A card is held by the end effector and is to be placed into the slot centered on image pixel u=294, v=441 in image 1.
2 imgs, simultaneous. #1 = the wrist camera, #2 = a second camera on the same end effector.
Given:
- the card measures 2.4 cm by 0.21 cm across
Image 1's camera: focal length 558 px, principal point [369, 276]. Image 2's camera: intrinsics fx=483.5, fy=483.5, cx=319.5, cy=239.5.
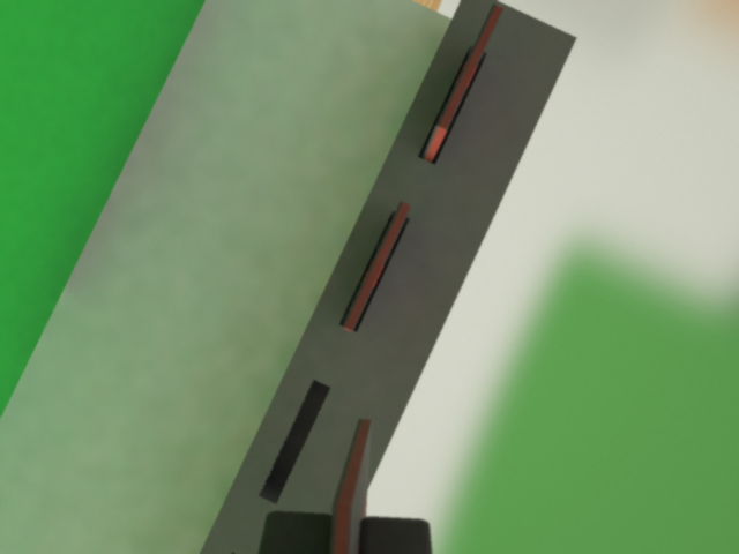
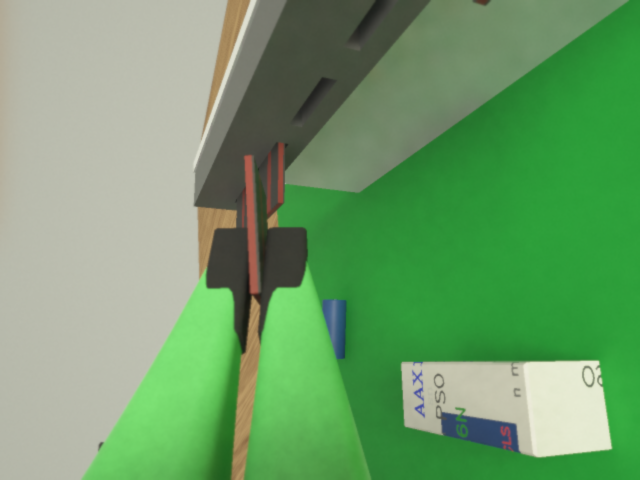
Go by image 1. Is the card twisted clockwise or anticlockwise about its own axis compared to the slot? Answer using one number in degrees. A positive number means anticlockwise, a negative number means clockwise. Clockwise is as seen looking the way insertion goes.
22
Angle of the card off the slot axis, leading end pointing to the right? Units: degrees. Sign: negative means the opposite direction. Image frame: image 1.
4
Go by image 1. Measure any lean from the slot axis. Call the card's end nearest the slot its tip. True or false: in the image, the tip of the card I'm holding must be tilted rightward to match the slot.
False
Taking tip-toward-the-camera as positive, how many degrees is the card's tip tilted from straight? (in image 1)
5 degrees
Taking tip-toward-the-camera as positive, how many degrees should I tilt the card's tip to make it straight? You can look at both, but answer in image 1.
-5 degrees
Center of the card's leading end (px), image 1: [361, 490]
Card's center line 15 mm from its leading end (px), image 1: [352, 535]
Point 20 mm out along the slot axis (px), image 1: [279, 472]
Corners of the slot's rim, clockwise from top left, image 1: [313, 379], [331, 387], [276, 504], [258, 495]
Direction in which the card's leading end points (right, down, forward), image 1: [0.07, -0.04, 1.00]
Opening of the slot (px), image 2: [310, 104]
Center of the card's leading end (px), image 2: [256, 177]
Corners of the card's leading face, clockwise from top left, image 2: [244, 155], [253, 154], [266, 196], [258, 196]
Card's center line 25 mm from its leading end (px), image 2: [261, 274]
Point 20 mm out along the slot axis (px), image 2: [311, 175]
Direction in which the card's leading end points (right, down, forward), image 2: [-0.09, -0.95, 0.31]
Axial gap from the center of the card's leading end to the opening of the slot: 21.1 mm
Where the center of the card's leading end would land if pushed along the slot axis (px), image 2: [257, 101]
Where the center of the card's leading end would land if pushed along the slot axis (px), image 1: [362, 454]
